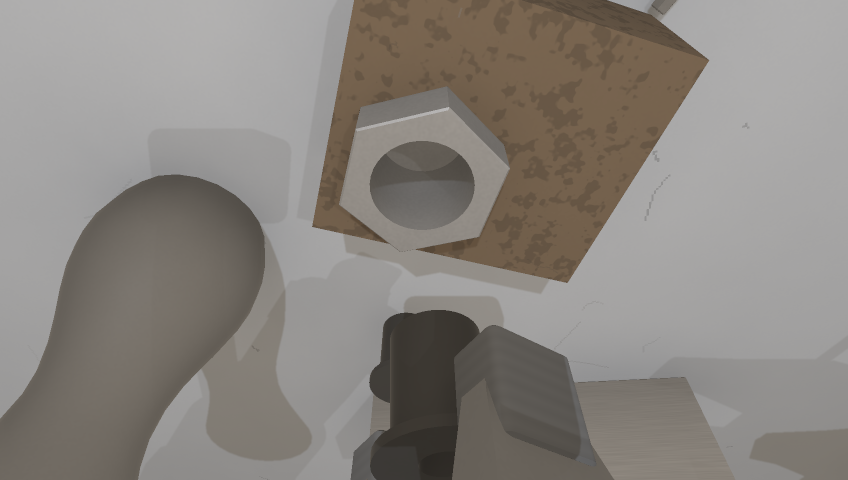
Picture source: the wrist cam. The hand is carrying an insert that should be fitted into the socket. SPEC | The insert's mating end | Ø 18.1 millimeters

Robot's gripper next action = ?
Tilt the insert's rear end 3° left and 2° closer to the camera, pivoting on its leading end. Move the insert 0.002 m left and 0.022 m closer to the camera. Then guide it straight in.
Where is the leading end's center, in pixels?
[435, 340]
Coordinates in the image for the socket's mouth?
[422, 188]
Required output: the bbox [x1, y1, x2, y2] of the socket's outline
[369, 141, 474, 229]
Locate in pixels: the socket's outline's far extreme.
[423, 229]
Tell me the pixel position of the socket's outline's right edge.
[474, 187]
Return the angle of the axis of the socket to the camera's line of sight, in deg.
33
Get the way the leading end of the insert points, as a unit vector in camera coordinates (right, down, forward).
[-0.05, -0.65, 0.76]
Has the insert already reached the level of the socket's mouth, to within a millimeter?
No
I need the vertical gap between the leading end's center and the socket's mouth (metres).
0.021
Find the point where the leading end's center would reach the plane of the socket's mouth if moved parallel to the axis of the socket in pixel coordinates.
[433, 269]
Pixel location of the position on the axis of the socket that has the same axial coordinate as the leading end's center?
[421, 254]
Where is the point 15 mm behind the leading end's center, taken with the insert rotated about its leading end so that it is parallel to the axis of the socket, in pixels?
[436, 406]
